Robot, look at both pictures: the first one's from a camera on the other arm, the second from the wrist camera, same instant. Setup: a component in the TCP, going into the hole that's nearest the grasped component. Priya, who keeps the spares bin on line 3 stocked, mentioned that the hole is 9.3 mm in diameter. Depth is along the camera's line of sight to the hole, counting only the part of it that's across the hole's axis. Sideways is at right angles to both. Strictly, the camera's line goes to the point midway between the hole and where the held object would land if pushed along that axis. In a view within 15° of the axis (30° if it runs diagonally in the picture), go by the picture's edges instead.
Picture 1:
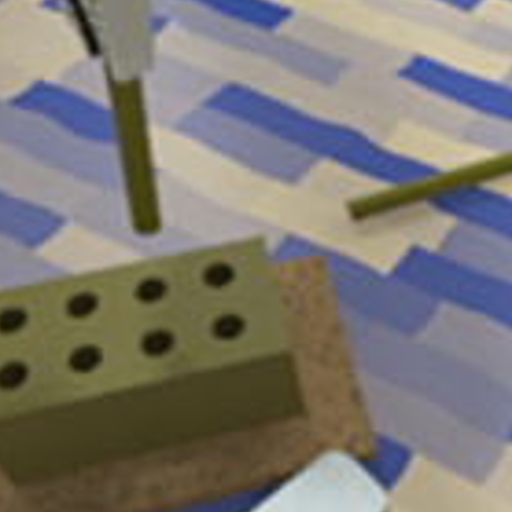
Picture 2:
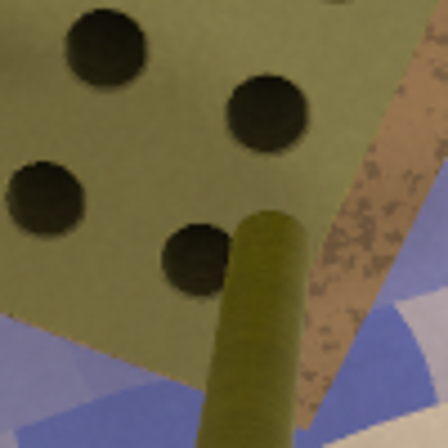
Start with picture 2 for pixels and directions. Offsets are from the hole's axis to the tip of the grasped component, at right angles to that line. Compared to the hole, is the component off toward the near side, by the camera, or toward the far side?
Toward the far side, 6 mm.

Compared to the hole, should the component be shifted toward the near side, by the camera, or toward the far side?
Toward the near side, 6 mm.

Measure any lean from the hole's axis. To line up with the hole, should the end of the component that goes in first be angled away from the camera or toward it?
away

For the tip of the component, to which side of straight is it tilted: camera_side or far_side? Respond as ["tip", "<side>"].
["tip", "camera_side"]

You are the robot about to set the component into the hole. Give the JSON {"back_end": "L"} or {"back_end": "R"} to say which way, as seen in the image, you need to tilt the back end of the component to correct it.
{"back_end": "R"}

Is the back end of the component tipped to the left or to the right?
left

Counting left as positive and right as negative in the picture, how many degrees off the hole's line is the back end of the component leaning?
5°
